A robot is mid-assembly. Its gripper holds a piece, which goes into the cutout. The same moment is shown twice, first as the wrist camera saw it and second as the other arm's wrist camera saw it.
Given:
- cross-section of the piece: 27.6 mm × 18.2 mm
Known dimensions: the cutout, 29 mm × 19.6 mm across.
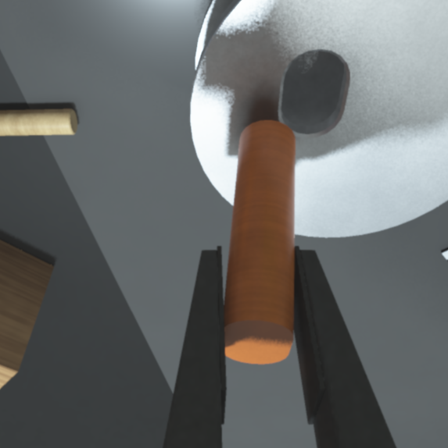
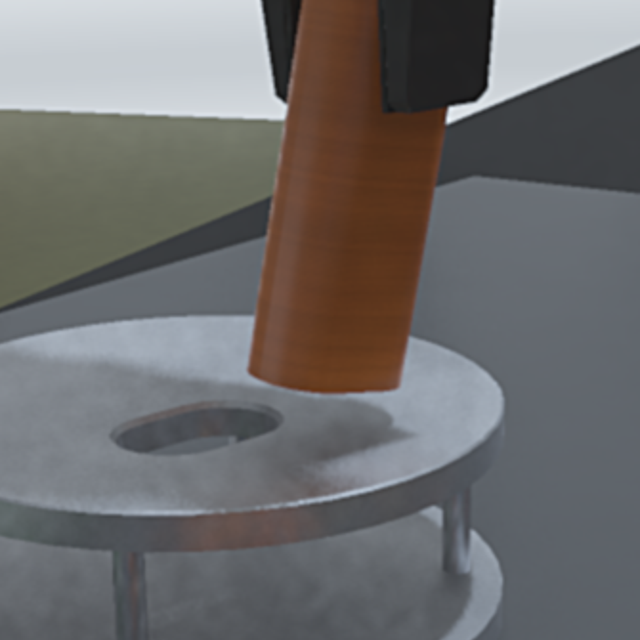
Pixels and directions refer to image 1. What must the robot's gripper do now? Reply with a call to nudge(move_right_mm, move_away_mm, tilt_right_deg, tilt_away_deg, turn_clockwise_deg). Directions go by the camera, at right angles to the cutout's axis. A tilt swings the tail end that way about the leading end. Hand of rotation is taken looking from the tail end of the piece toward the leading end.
nudge(17.3, -12.2, 6, -9, -1)
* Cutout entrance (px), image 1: [313, 96]
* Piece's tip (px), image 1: [266, 152]
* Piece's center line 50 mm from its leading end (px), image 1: [259, 279]
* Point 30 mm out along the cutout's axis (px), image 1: [323, 150]
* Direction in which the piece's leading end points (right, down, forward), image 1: [0.11, -0.84, 0.54]
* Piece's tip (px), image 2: [324, 377]
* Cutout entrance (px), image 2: [197, 426]
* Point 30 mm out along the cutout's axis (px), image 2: [190, 250]
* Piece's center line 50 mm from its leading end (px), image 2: [374, 70]
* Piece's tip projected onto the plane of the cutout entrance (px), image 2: [325, 426]
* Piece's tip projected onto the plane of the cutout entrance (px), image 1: [265, 138]
